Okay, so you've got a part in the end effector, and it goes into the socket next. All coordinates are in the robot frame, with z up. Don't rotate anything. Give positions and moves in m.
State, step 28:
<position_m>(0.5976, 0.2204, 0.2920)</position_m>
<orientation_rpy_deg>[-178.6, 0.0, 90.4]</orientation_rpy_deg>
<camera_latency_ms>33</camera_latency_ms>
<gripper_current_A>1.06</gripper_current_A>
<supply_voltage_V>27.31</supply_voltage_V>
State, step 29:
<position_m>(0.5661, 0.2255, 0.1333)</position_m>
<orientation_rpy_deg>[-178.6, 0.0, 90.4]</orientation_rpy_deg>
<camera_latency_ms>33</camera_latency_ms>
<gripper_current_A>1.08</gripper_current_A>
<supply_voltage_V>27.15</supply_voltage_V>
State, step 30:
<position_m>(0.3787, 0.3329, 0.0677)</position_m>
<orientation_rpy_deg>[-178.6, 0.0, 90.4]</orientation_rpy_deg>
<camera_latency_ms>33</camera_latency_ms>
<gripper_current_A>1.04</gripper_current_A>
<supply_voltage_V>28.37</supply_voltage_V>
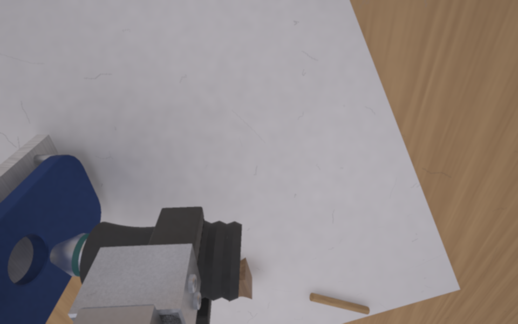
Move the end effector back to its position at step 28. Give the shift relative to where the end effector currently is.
(0.2189, -0.1125, 0.2243)
